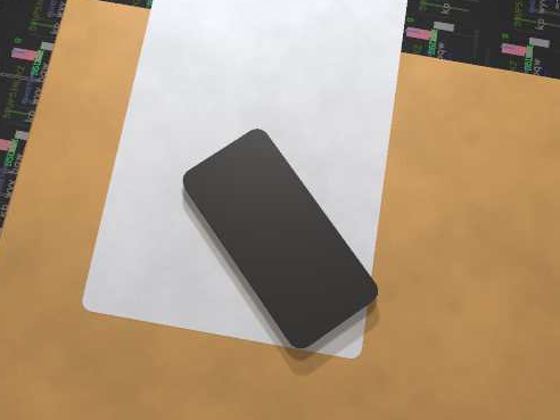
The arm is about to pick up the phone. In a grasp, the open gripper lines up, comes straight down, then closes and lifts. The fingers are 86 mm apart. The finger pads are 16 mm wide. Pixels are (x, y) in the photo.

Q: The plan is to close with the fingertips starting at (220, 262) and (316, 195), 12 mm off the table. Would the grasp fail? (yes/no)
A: yes
